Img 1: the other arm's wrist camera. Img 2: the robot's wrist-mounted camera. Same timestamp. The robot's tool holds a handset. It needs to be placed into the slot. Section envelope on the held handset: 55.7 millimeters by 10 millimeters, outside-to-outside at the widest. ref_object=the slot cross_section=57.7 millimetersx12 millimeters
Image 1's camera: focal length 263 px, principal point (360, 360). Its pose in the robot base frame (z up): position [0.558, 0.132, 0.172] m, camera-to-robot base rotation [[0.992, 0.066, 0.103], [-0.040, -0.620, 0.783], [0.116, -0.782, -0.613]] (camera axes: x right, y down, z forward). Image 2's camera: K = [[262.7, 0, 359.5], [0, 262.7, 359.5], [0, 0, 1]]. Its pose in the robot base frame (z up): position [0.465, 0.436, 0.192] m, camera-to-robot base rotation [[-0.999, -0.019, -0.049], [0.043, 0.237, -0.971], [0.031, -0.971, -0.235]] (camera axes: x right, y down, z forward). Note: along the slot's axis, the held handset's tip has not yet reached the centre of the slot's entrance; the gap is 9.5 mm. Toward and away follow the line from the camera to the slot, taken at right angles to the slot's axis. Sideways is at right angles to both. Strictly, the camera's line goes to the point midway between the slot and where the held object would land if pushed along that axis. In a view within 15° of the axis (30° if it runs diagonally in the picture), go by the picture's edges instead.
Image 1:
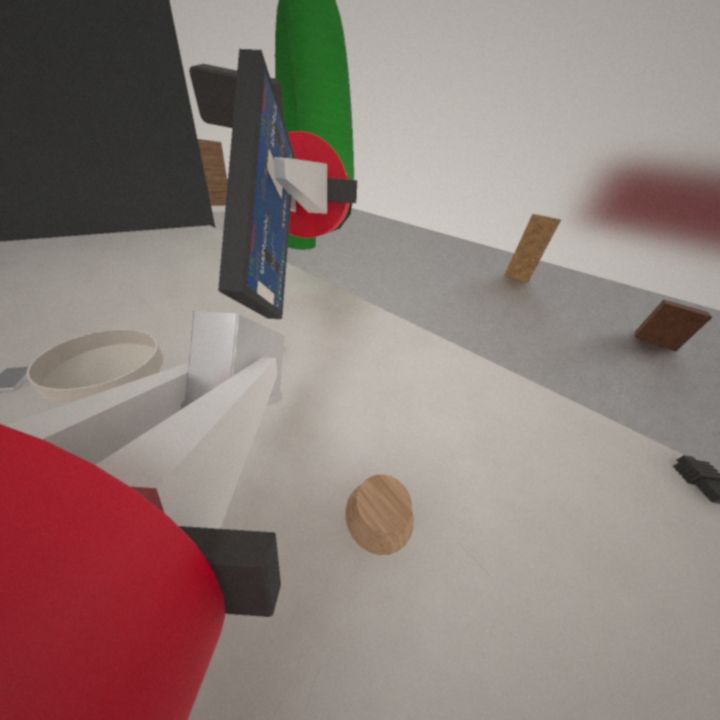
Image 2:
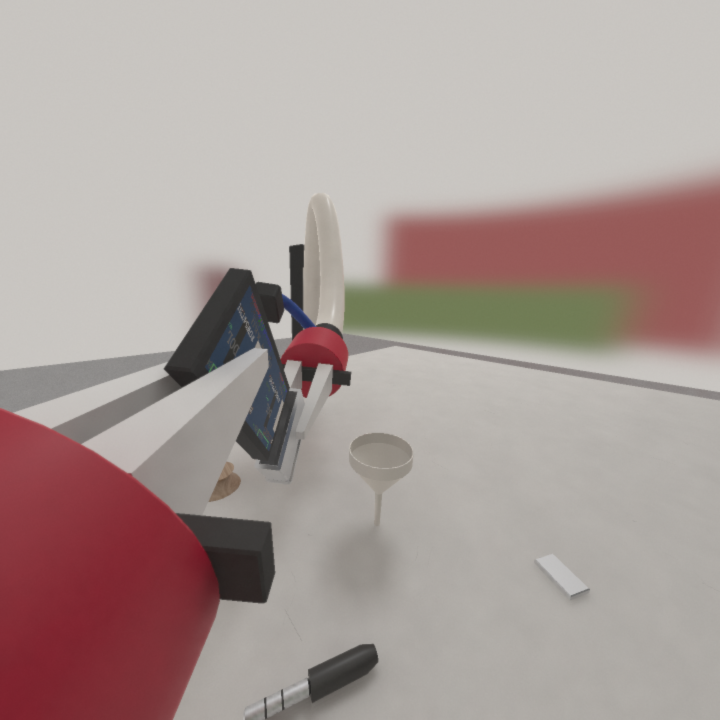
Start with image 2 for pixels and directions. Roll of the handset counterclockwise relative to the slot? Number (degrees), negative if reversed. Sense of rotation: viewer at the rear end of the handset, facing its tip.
-0.3
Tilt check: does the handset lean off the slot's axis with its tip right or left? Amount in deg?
0.0 degrees
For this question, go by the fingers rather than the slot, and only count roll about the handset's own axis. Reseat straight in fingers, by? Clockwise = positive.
-1.5°
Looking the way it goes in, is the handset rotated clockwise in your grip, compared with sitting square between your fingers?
Yes
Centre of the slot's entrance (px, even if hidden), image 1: (249, 326)
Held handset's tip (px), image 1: (256, 308)
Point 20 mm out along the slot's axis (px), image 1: (252, 288)
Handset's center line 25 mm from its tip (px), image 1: (260, 262)
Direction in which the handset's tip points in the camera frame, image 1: [-0.06, 1.00, -0.04]
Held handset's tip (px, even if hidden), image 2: (273, 420)
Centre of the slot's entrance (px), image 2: (279, 424)
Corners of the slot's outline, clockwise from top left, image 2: (282, 390), (296, 392), (276, 465), (259, 463)
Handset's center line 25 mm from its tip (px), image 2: (265, 405)
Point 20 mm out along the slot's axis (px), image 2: (274, 413)
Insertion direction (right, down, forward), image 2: [-0.05, 0.58, 0.81]
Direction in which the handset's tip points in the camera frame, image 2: [-0.05, 0.58, 0.81]
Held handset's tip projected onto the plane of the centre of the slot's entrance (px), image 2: (276, 425)
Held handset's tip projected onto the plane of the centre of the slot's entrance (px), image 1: (255, 326)
